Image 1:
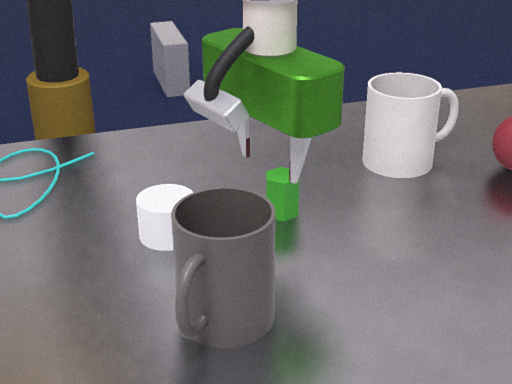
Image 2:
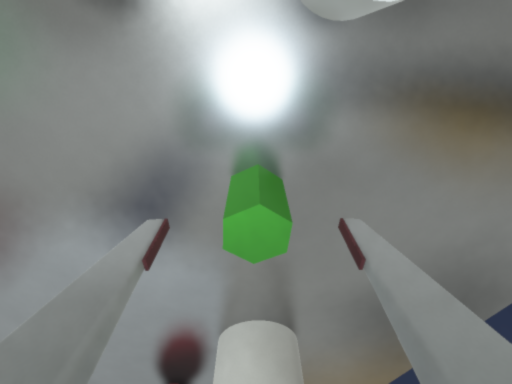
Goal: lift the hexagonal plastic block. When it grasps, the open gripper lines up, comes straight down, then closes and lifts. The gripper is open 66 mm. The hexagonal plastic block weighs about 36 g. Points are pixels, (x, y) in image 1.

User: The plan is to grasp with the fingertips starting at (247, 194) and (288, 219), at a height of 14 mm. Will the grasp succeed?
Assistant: No.
